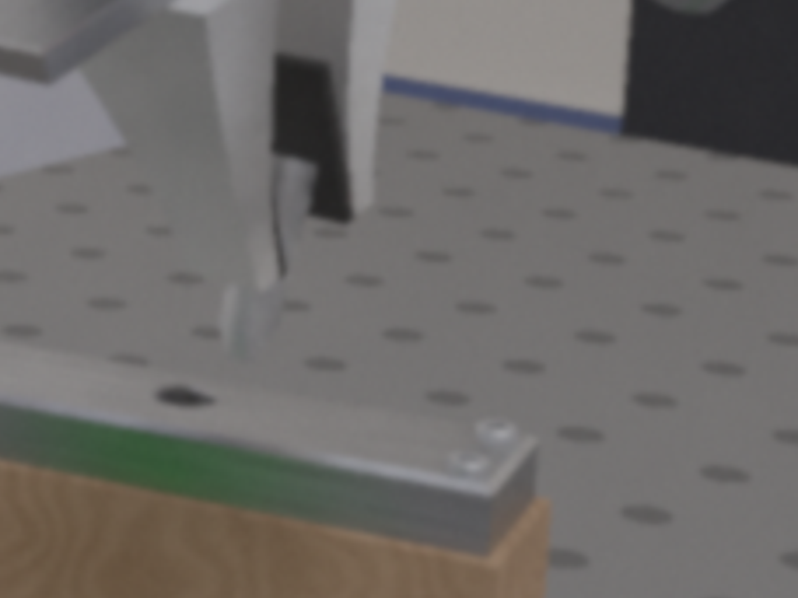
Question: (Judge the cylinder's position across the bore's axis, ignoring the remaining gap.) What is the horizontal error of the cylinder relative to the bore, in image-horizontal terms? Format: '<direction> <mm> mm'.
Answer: right 8.6 mm
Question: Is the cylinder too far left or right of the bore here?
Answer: right
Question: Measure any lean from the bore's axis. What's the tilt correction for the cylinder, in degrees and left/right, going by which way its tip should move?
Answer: 11° right
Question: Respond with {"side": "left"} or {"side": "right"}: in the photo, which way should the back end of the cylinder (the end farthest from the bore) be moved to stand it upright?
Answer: {"side": "left"}
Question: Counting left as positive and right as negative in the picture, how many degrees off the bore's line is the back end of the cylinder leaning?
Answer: -11°
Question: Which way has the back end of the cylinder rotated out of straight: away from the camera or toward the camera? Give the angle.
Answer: Away from the camera, 15°
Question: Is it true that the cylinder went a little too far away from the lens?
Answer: No
